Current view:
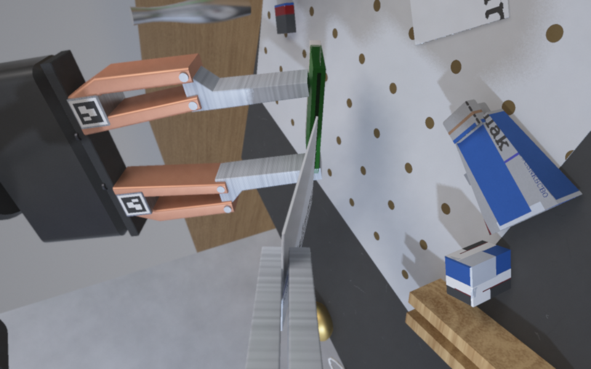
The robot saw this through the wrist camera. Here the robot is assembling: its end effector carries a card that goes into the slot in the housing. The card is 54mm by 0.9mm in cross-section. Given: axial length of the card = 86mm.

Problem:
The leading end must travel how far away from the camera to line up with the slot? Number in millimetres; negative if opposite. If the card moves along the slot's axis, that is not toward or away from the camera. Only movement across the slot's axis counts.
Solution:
-20.4

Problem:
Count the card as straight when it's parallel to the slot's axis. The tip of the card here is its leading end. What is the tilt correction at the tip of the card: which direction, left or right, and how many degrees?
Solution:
Left, 10°

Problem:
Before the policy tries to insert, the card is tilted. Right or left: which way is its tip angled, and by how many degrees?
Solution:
Right, 10 degrees
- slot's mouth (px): [316, 125]
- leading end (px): [313, 161]
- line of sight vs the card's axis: 34°
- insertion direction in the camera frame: [-0.01, -0.58, 0.81]
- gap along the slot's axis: 2.5 mm
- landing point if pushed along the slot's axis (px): [313, 159]
